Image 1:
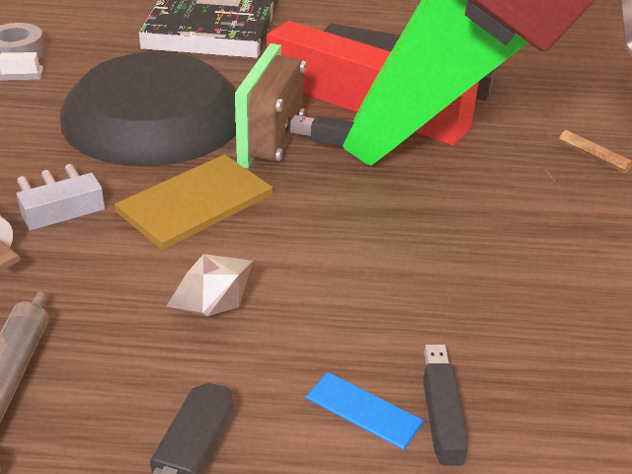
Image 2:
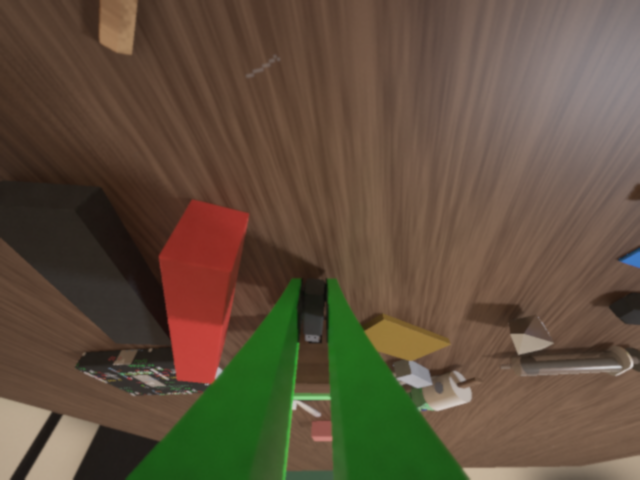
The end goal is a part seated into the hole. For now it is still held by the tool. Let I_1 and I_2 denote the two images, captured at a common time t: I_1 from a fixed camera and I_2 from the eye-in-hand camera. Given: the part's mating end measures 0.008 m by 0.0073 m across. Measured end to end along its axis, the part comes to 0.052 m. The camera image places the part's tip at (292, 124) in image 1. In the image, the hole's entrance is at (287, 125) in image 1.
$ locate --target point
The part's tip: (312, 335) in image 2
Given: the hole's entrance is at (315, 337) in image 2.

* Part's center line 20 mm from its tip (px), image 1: (327, 130)
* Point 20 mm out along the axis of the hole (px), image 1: (323, 131)
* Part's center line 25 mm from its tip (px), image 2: (313, 315)
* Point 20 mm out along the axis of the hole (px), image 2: (316, 321)
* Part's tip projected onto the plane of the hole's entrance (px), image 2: (312, 337)
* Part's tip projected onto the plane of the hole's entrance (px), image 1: (288, 123)
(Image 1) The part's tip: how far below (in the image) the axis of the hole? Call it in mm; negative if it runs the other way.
-1.0
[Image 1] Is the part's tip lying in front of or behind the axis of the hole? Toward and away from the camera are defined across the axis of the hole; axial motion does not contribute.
Behind
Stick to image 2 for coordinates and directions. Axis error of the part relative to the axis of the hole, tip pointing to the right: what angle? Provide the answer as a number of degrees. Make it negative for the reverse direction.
-1
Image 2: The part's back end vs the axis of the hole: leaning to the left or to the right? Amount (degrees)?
1° right
